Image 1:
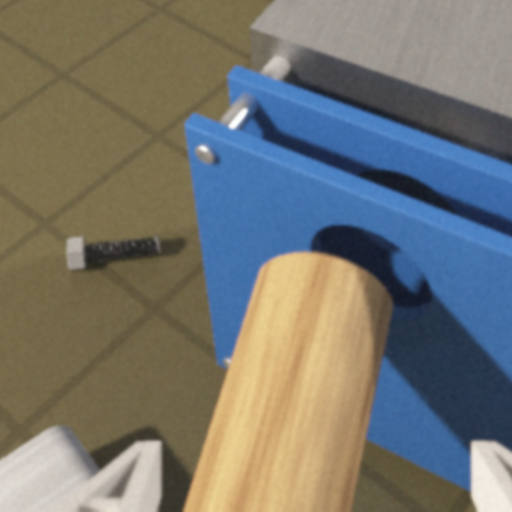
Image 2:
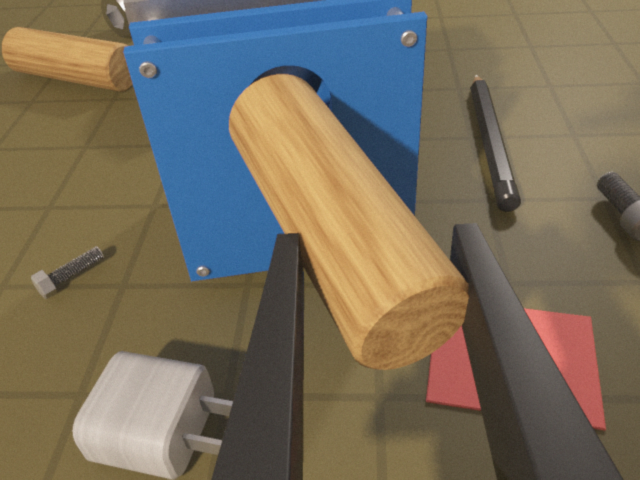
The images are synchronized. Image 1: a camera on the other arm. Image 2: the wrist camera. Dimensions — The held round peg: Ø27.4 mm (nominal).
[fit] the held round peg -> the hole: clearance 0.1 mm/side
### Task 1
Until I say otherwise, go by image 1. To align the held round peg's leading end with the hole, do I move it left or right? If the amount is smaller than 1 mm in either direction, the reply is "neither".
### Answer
right
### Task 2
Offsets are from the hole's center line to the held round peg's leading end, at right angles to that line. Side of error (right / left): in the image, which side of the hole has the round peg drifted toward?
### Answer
Left
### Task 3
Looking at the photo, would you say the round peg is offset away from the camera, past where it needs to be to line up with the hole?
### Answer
No
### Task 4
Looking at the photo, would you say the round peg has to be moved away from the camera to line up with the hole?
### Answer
Yes
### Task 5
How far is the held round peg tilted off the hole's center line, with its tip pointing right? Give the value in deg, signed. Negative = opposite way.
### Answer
-16
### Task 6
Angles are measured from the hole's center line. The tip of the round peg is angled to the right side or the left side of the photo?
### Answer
It is angled to the left side.
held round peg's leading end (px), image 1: (326, 288)
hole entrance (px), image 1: (369, 274)
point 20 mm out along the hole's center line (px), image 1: (323, 348)
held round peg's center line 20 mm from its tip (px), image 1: (302, 379)
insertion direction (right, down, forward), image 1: [0.50, -0.60, 0.62]
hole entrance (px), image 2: (287, 107)
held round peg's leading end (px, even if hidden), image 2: (273, 115)
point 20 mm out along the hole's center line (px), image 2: (295, 143)
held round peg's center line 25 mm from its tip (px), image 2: (306, 164)
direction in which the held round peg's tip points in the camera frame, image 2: [-0.40, -0.65, 0.65]
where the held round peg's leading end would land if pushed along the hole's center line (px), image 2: (270, 99)
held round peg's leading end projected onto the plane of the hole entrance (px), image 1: (348, 254)
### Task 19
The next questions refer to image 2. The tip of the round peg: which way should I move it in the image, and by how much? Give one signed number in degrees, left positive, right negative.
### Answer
-15°
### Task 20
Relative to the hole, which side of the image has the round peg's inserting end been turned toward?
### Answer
Left
